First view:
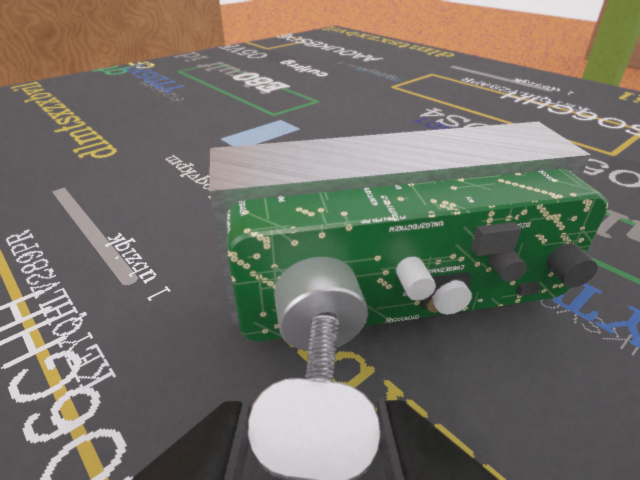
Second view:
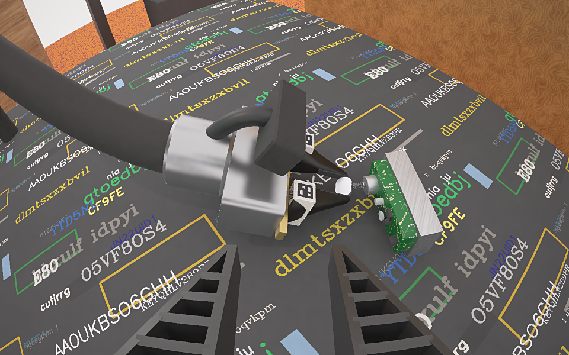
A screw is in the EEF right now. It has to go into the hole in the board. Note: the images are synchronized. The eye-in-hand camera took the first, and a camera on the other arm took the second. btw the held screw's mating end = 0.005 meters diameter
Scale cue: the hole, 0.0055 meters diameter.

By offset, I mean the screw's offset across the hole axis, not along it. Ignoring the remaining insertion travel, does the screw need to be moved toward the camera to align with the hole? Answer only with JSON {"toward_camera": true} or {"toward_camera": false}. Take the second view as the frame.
{"toward_camera": false}
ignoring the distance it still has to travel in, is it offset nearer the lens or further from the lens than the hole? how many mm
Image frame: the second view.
nearer the lens, 1.3 mm
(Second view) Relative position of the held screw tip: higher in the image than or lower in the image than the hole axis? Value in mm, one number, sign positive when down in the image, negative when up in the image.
-1.0
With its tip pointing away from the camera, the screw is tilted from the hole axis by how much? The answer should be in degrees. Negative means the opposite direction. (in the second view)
-25
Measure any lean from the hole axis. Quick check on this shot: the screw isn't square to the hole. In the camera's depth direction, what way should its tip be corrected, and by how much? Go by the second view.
Away from the camera, 25°
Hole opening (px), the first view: (324, 322)
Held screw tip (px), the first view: (325, 320)
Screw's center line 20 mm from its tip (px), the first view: (312, 439)
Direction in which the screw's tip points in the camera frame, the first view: [0.10, -0.82, 0.57]
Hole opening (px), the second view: (365, 185)
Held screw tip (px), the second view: (364, 184)
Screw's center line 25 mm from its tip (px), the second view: (336, 187)
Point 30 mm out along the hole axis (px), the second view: (332, 191)
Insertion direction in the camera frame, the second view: [0.99, -0.14, 0.03]
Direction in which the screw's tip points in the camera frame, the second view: [0.91, -0.11, -0.40]
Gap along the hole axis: 1.1 mm
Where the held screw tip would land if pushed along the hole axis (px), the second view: (365, 184)
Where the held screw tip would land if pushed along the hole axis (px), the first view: (324, 316)
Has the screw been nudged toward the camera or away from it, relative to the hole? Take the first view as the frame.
Toward it
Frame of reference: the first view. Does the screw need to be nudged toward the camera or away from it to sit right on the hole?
Away from it
